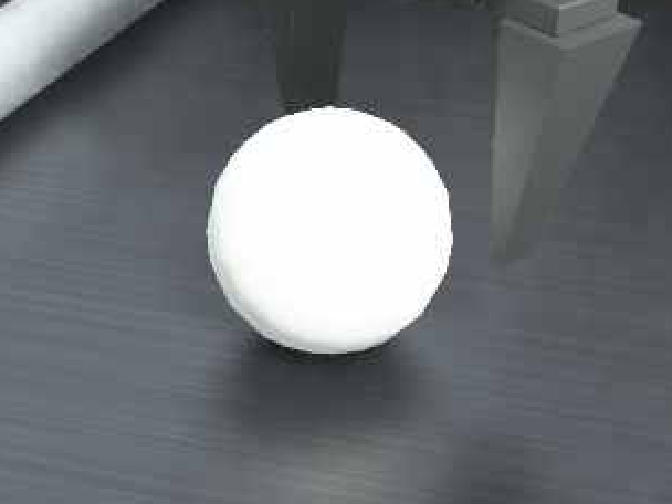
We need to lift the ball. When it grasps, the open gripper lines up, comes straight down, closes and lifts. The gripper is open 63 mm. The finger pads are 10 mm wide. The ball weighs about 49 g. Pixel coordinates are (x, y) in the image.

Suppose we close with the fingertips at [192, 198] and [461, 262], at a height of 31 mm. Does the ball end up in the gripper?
Yes.
